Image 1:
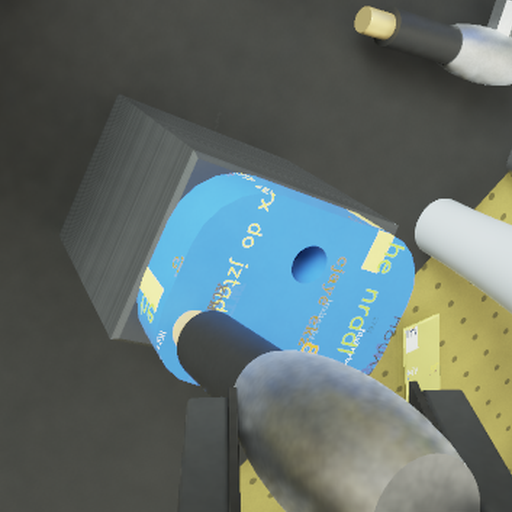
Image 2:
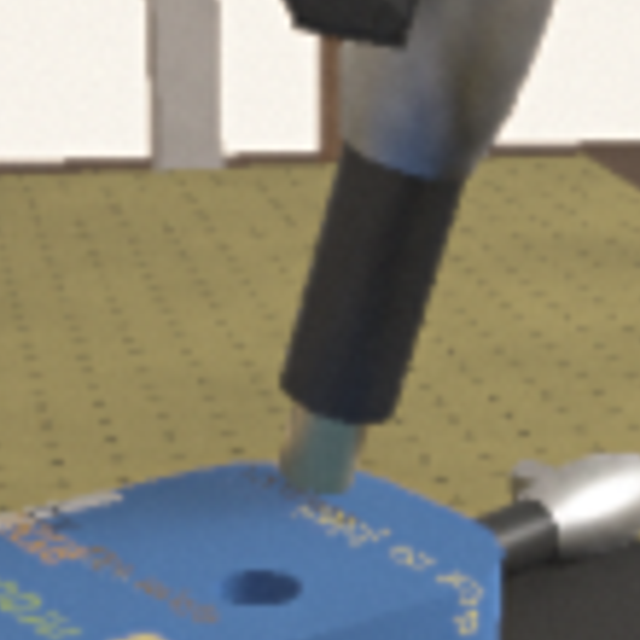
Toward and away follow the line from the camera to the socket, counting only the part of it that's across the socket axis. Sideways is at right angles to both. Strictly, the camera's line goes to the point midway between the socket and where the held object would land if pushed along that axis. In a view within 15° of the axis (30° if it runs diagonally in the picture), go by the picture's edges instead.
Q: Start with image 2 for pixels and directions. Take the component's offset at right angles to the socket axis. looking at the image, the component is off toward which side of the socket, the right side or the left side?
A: the right side
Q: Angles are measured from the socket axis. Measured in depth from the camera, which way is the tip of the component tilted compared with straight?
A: Away from the camera
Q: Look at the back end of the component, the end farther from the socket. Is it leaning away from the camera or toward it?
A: Toward it
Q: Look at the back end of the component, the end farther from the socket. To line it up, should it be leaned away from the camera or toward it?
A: Away
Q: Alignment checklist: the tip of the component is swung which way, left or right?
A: left
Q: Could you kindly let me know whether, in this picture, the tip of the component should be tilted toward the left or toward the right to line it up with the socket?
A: The tip should be tilted toward the right.
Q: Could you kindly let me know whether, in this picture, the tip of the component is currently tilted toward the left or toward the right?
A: The tip is tilted toward the left.
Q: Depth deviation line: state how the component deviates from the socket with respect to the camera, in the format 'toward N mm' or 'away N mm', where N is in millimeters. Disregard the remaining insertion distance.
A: away 23.4 mm
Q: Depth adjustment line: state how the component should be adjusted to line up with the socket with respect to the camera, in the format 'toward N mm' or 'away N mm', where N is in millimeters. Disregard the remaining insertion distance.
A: toward 23.4 mm
